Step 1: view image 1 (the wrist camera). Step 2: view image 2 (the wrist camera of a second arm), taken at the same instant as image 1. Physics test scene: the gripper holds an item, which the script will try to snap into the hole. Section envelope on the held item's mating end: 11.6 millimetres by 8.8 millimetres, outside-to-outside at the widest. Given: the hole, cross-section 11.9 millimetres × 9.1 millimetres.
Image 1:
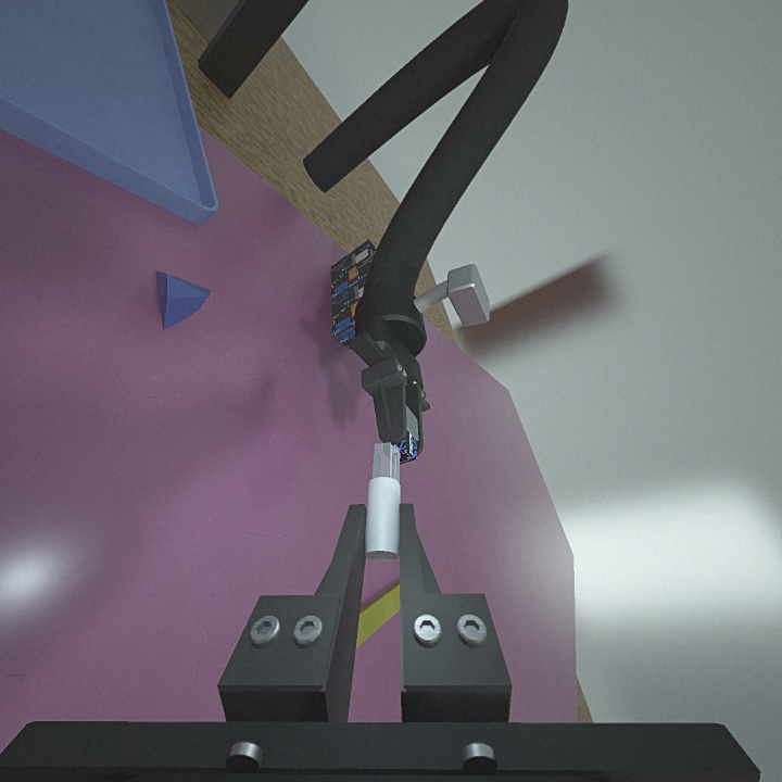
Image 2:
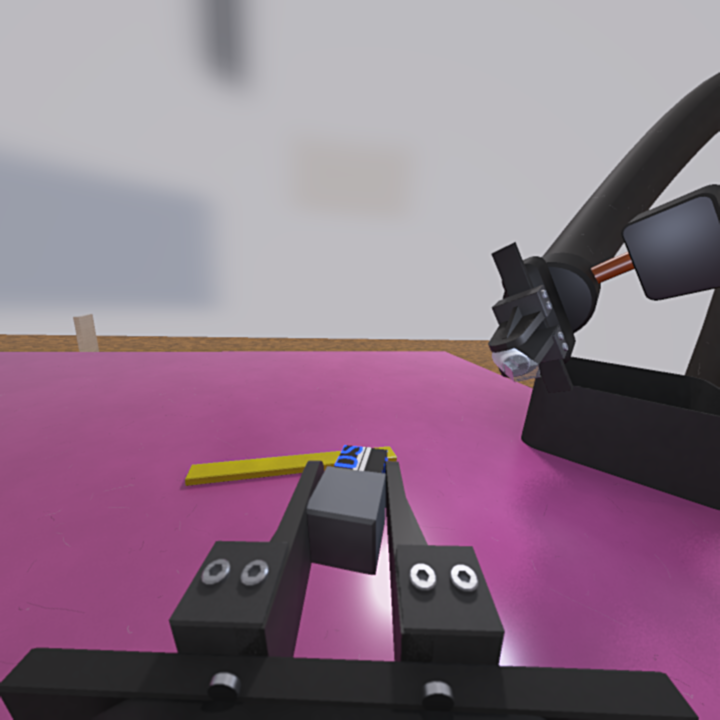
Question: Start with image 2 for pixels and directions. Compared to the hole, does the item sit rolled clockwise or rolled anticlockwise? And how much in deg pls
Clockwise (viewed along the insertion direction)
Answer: 17° clockwise
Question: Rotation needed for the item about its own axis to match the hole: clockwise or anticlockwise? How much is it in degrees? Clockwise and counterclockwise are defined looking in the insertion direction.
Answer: 17° anticlockwise
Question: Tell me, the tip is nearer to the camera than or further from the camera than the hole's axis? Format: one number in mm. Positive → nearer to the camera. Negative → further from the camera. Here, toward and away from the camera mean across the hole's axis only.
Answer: 12.6
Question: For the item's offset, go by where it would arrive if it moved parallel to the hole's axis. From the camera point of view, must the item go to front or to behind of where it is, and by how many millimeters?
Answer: To behind, 12.6 mm
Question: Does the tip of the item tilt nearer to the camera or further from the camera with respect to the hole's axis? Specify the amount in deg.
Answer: 1° nearer
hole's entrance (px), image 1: (400, 456)
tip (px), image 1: (385, 450)
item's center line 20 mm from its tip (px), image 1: (384, 497)
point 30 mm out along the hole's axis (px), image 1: (401, 498)
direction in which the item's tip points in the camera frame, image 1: [0.02, -0.74, 0.67]
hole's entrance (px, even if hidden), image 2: (366, 464)
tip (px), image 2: (526, 373)
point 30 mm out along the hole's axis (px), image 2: (377, 428)
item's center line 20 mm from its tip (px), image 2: (513, 363)
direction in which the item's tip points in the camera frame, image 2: [-0.20, 0.24, -0.95]
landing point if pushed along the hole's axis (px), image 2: (570, 415)
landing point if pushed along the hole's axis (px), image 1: (387, 377)
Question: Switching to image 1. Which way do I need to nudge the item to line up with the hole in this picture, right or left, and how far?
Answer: Right, 7.6 mm
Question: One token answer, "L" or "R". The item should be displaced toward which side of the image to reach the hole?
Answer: R
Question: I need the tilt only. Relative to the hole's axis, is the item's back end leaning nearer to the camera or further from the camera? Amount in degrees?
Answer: 2° further
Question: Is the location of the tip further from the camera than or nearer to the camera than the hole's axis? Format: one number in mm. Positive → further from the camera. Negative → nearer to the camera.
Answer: -74.5
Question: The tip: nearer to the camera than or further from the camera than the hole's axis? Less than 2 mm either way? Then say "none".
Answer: nearer
